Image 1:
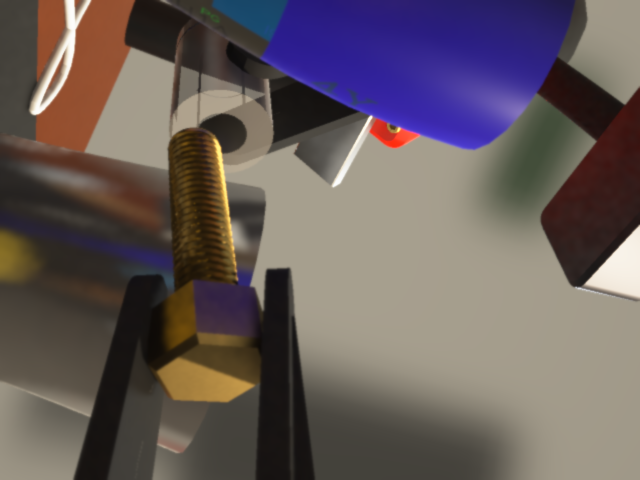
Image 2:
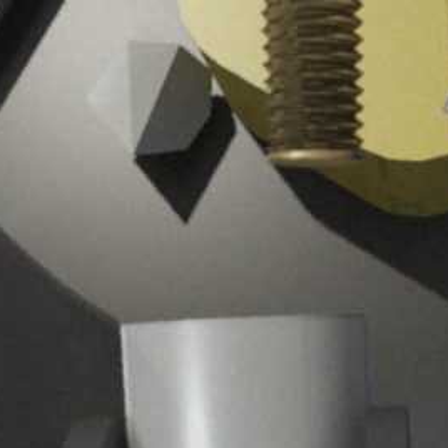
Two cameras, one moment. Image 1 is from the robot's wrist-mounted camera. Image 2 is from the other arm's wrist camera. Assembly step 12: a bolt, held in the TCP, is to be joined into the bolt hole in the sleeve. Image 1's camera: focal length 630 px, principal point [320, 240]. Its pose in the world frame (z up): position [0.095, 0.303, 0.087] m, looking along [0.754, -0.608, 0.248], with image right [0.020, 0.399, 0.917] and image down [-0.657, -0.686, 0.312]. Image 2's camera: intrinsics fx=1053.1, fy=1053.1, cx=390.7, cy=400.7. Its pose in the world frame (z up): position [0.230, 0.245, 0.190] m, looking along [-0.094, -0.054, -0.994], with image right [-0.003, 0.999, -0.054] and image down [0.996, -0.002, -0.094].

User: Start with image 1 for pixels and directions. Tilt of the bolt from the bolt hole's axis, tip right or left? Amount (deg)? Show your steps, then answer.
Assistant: Tip at [194, 147]
50 mm back along its center line: [214, 370]
If it were straight, that would be at [183, 375]
The difference has a component of 30.4 px right
At about 7.41 px/mm, that's 30.4 / 7.41 = 4.1 mm
Its rear end leans asin(4.1 / 50) = 5° that way, so its tip points left
=> Left, 5°

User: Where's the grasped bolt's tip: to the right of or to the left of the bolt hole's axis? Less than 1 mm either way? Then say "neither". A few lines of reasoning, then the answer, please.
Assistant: Tip at [194, 147], bolt hole at [221, 134]
Gap along the axis ≈ 15.3 mm
Pushed straight in, it lands at [196, 101]
Its miss has a component of 26.4 px left
Scale that way ≈ 4.77 px/mm
Offset = 26.4 / 4.77 = 5.5 mm
=> Left

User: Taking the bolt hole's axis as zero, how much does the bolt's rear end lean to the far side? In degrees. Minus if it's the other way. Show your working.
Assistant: Tip at [194, 147]
50 mm back along its center line: [214, 370]
If it were straight, that would be at [183, 375]
The difference has a component of 3.0 px to the near side
At about 3.91 px/mm, that's 3.0 / 3.91 = 0.8 mm
Its rear end leans asin(0.8 / 50) = 1° that way, so its tip points to the far side
=> -1

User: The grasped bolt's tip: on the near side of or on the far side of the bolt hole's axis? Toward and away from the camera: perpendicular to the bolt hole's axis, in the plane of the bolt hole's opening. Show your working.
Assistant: Image 1: tip at [194, 147], bolt hole at [221, 134]
Image 2: tip at [315, 162], bolt hole at [246, 320]
Let g be the gap along the axis, d the offset away from image 1's camera, and s the offset to the right in image 1
s ≈ -5.5 mm
In image 1 it looks 2.6 mm out along the axis: 0.6 g + 0.8 d + 0.03 s = 2.6
In image 2 it looks 15.1 mm out along the axis: 1.0 g + 0.02 s = 15.1
Solving: g = 15.2 mm, d = -8.0 mm
=> Near side

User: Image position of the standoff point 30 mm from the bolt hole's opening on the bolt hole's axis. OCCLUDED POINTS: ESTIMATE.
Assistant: [222, 232]

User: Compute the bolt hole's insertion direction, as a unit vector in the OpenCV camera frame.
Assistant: [-0.11, -0.73, 0.68]

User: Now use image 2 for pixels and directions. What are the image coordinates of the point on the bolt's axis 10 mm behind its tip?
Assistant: [313, 57]

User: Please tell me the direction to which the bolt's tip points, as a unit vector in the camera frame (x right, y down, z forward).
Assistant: [0.01, 0.99, 0.14]

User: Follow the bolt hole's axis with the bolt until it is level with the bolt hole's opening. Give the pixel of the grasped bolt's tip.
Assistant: [323, 318]

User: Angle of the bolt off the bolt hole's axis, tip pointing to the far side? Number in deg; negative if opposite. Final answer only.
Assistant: 5

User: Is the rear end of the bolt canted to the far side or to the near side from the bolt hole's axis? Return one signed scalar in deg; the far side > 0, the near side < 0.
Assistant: -5
